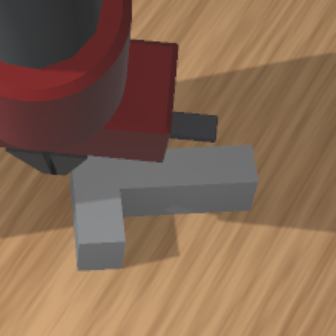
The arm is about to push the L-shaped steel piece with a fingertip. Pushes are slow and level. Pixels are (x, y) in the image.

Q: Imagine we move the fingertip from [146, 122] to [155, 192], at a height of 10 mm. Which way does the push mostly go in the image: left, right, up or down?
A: down

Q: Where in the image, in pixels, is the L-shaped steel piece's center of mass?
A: [146, 193]

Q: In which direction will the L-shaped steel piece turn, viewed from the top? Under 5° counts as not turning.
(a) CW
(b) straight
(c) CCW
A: a
